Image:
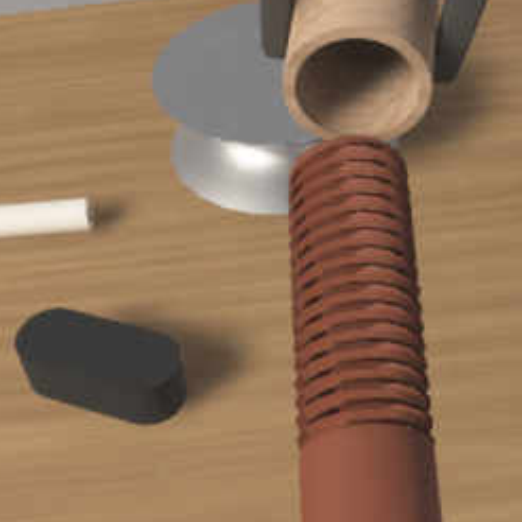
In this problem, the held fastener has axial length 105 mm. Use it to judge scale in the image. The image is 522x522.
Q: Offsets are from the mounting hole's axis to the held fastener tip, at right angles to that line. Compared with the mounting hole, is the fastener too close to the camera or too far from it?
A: Too far
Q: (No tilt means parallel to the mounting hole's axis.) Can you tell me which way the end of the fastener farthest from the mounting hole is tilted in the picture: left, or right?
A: Right
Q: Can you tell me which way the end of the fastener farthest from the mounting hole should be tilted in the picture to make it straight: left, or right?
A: Left
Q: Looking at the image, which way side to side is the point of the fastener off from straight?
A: Left
